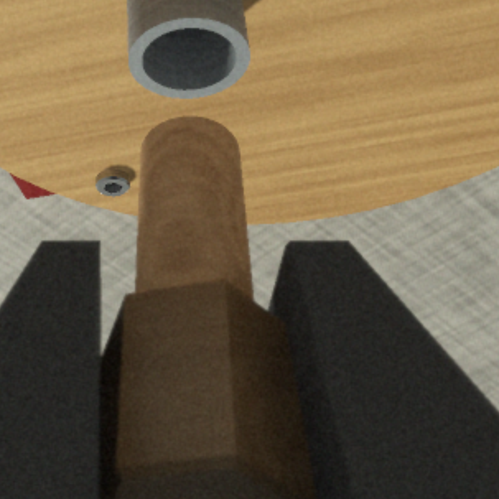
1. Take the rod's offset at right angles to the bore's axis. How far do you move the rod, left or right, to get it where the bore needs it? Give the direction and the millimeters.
1 mm right
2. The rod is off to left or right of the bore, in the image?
Left
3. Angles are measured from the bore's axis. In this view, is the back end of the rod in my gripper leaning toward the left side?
Yes
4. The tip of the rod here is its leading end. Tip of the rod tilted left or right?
Right
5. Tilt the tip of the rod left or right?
Left
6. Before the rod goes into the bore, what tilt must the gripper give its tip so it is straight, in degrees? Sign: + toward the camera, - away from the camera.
+13°
